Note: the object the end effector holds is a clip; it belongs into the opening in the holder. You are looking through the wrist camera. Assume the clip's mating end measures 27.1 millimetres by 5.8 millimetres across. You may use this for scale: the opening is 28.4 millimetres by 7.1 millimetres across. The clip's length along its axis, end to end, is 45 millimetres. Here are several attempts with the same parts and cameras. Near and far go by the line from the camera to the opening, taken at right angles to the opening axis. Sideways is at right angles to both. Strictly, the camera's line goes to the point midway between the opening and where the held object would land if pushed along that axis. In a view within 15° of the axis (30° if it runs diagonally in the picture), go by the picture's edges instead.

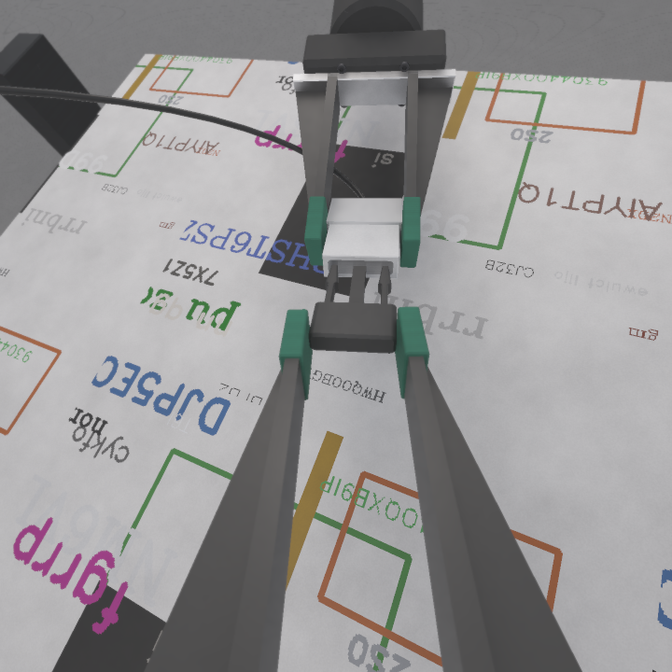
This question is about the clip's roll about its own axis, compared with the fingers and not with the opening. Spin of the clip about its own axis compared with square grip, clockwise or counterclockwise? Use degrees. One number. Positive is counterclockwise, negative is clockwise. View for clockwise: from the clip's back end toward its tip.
0

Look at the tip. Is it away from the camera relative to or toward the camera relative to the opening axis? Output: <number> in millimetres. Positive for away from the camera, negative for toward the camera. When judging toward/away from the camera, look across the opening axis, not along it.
0.0

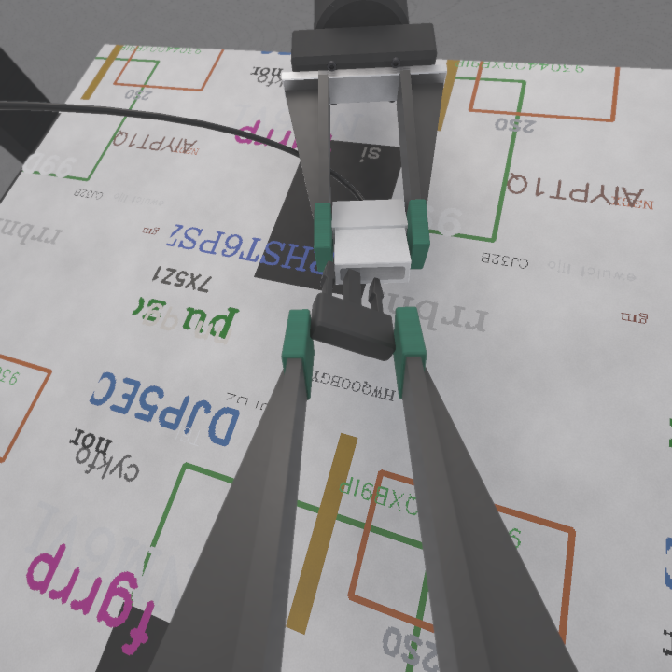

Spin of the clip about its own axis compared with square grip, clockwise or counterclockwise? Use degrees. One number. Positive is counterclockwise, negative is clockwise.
-24

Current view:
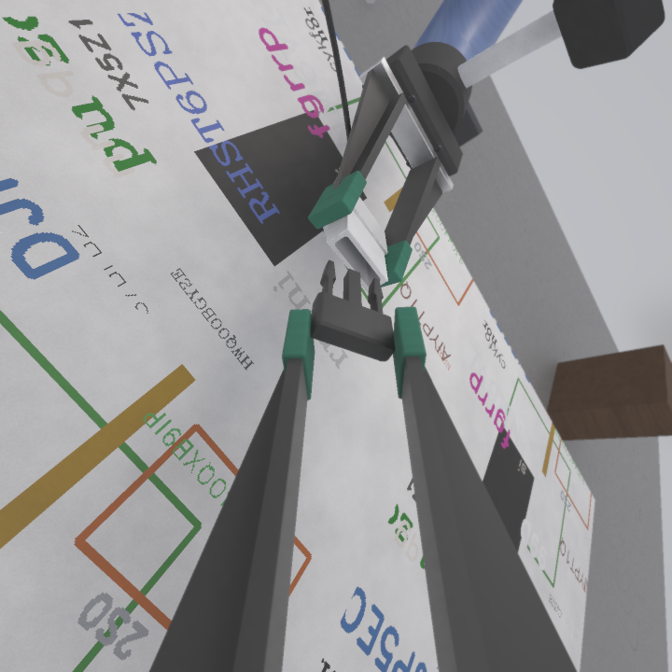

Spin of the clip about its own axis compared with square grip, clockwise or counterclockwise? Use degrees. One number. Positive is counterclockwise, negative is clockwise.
-26

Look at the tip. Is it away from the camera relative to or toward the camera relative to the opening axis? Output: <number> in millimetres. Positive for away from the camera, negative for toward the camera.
0.3

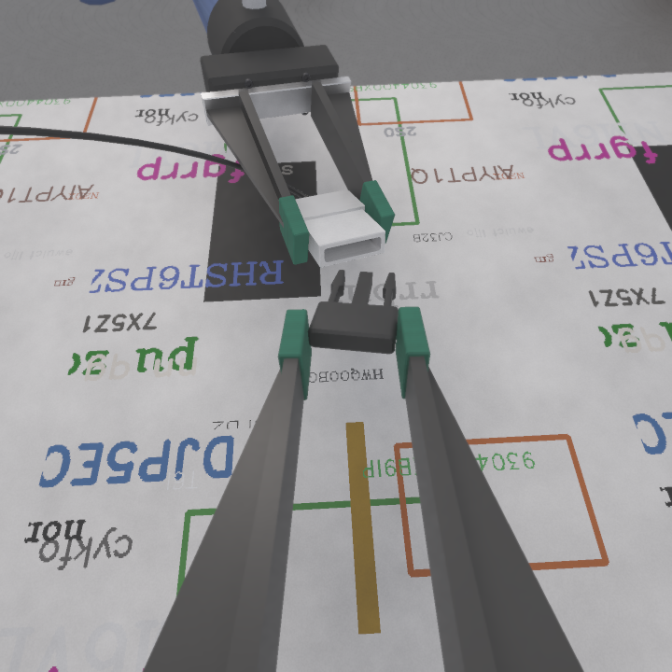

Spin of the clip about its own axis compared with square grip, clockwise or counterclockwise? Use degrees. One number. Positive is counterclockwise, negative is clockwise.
0

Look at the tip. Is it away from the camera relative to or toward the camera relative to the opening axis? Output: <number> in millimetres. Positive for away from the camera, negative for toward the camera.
2.4

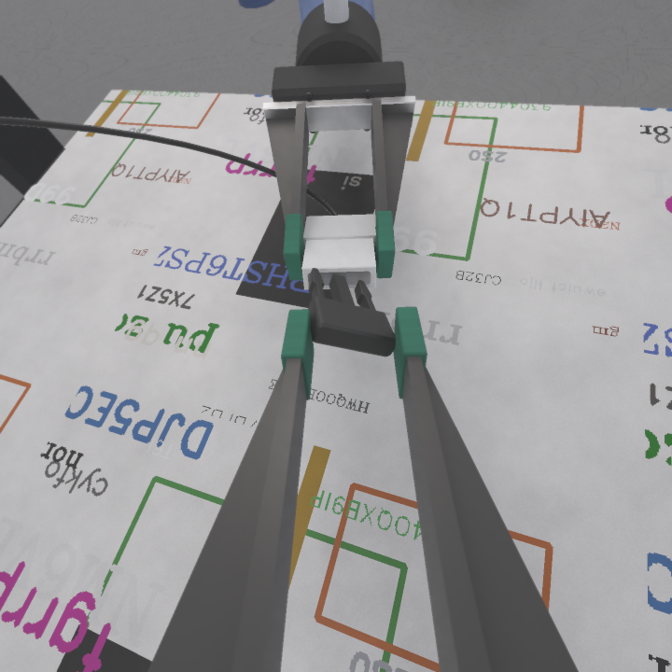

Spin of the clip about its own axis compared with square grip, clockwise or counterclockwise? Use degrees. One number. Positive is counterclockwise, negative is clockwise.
-23

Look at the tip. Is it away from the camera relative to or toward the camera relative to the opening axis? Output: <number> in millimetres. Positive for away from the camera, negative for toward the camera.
-2.0

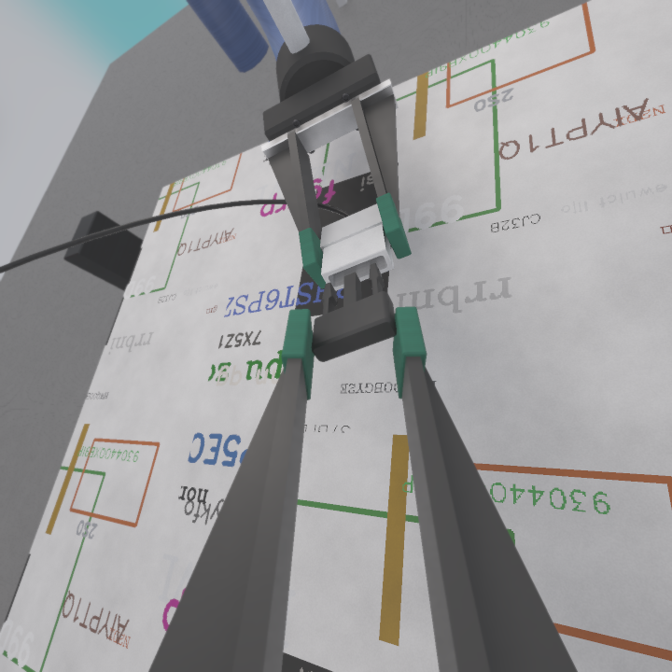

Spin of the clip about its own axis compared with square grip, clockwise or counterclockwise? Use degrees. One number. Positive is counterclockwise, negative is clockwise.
24

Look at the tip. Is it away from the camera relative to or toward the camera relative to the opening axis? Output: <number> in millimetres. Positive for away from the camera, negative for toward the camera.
-4.6
